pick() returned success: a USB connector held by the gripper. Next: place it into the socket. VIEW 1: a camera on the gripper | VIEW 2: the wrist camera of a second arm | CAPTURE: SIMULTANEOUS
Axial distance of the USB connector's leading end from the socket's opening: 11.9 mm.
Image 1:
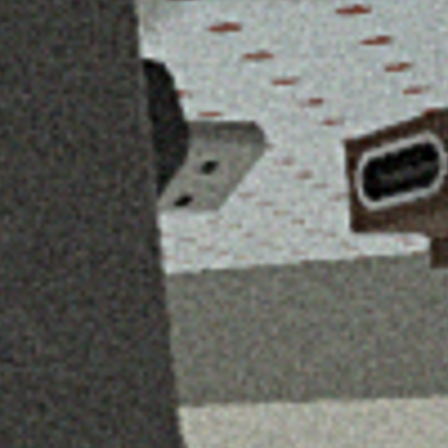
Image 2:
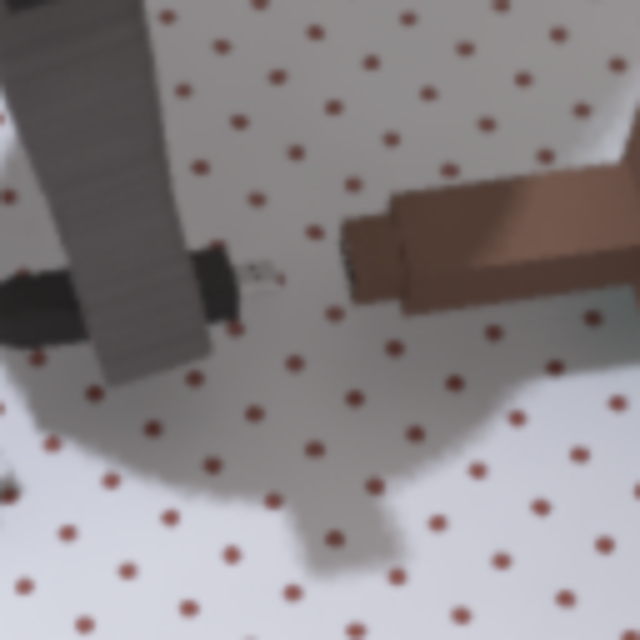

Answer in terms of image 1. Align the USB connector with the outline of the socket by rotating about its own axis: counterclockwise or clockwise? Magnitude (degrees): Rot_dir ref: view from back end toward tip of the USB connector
clockwise, 24 deg
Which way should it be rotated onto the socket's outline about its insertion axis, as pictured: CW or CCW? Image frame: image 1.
CW
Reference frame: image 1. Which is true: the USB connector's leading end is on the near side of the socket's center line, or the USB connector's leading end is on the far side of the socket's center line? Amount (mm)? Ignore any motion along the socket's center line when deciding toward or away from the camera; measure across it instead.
far side, 1 mm
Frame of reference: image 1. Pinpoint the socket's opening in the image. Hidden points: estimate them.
(399, 171)
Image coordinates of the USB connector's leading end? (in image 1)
(237, 168)
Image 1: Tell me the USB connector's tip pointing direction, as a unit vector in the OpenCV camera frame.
[0.91, 0.07, 0.41]
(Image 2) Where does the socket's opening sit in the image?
(347, 262)
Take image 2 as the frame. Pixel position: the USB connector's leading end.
(275, 276)
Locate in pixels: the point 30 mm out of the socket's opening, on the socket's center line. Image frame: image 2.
(164, 288)
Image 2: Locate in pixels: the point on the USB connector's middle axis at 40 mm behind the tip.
(30, 311)
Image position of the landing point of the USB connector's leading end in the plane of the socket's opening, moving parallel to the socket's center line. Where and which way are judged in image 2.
(348, 266)
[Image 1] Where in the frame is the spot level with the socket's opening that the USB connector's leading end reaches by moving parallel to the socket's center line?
(393, 175)
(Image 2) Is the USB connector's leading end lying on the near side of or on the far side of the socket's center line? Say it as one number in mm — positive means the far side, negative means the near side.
-1
